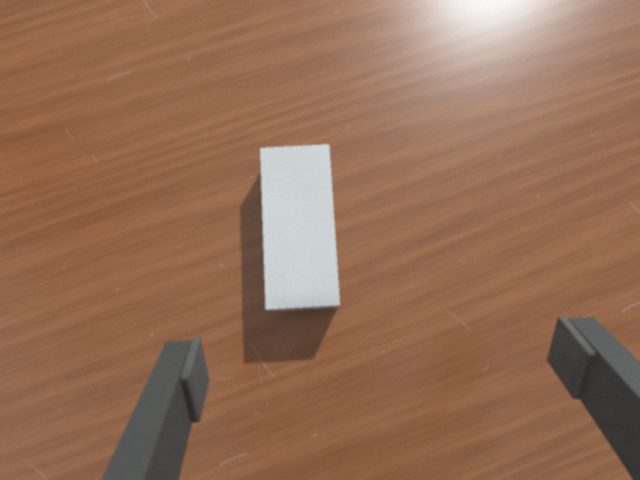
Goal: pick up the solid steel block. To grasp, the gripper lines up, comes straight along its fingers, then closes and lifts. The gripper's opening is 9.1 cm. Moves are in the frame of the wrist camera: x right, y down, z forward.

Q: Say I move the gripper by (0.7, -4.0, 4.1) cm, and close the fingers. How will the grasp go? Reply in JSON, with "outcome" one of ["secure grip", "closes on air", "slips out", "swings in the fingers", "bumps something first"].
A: {"outcome": "secure grip"}

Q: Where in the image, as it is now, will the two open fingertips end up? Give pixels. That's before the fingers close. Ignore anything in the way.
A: (255, 214) and (511, 200)

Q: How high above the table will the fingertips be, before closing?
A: 1.1 cm

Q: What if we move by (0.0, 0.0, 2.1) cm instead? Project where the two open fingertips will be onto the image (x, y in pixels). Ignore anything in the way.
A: (223, 340) and (516, 323)

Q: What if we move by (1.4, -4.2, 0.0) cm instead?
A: (259, 197) and (604, 178)
